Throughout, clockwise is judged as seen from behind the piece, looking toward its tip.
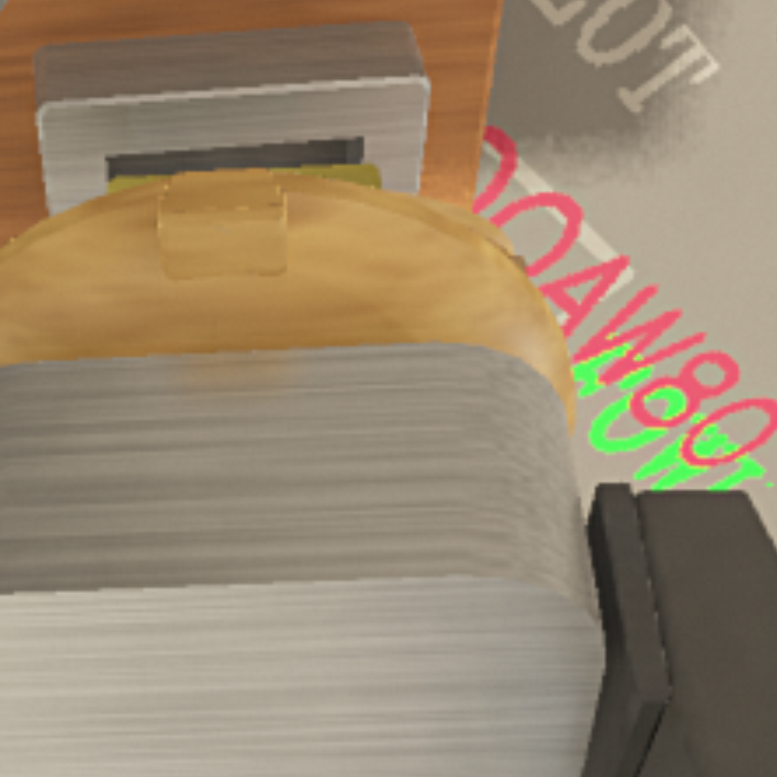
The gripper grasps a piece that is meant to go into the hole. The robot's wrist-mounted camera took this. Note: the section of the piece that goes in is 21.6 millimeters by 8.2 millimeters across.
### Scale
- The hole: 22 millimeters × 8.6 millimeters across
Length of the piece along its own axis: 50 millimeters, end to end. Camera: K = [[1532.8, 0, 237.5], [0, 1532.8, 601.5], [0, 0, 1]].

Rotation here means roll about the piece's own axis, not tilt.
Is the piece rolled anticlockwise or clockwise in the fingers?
Anticlockwise
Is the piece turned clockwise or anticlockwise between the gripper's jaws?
Anticlockwise
